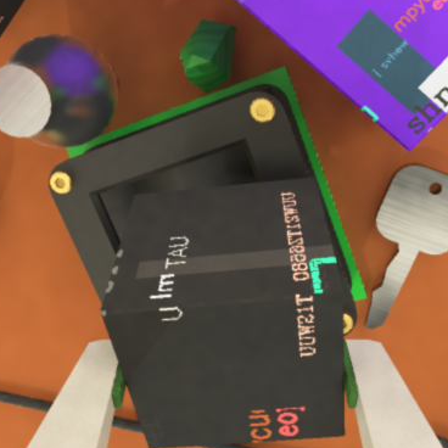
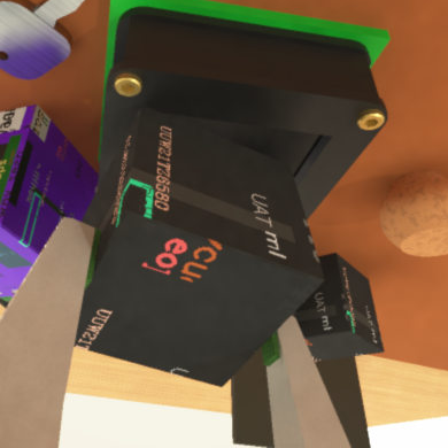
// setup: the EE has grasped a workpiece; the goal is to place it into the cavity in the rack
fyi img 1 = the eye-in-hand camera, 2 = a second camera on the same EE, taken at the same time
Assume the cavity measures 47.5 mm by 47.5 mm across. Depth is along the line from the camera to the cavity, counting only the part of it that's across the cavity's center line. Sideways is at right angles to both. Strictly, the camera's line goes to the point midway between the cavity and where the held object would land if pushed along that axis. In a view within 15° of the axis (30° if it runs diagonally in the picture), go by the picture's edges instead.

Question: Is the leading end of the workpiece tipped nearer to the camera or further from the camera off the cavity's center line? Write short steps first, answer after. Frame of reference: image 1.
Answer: Leading end at (234, 253)
30 mm back along its center line: (234, 343)
If it were straight, that would be at (214, 310)
The difference has a component of 25.1 px further from the camera
At about 3.99 px/mm, that's 25.1 / 3.99 = 6.3 mm
Its back end leans asin(6.3 / 30) = 12° that way, so its leading end points nearer to the camera
=> nearer
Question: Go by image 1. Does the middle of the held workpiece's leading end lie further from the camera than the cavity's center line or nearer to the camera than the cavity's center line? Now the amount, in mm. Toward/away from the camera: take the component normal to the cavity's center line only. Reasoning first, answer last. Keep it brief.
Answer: Image 1: leading end at (234, 253), cavity at (196, 244)
Image 2: leading end at (182, 192), cavity at (222, 173)
Let g be the gap along the axis, d the offset away from image 1's camera, and s the offset to the right in image 1
s ≈ 11.0 mm
In image 1 it looks -2.9 mm out along the axis: 0.44 g + 0.89 d - 0.07 s = -2.9
In image 2 it looks 5.5 mm out along the axis: 0.85 g - 0.28 d - 0.46 s = 5.5
Solving: g = 10.0 mm, d = -7.3 mm
=> 7.3 mm nearer
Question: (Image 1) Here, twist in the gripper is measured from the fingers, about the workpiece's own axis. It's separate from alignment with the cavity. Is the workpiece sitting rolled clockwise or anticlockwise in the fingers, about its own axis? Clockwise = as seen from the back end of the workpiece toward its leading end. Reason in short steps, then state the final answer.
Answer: Across its leading end, its midline runs from (154, 261) to (315, 246)
Square in the fingers, that would run from (153, 253) to (315, 253)
So it's rolled about 7° anticlockwise
=> anticlockwise
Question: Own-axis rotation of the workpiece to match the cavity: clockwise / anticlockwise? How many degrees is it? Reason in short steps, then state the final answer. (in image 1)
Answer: Across its leading end, its midline runs from (154, 261) to (315, 246)
Matched to the cavity, that would run from (161, 276) to (311, 229)
So it's rolled about 16° clockwise
=> 16° anticlockwise
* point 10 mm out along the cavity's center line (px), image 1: (188, 258)
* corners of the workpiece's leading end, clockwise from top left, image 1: (137, 195), (312, 177), (318, 304), (169, 317)
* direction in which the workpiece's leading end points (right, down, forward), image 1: [0.00, -0.51, 0.86]
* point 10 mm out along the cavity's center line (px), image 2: (223, 201)
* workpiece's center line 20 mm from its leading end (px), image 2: (181, 244)
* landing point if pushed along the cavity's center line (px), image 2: (183, 163)
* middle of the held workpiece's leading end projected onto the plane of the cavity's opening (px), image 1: (239, 239)
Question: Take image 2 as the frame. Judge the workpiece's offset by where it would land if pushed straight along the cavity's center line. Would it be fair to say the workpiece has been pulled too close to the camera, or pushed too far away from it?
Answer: pulled
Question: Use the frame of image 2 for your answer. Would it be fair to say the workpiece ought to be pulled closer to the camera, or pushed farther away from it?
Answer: pushed
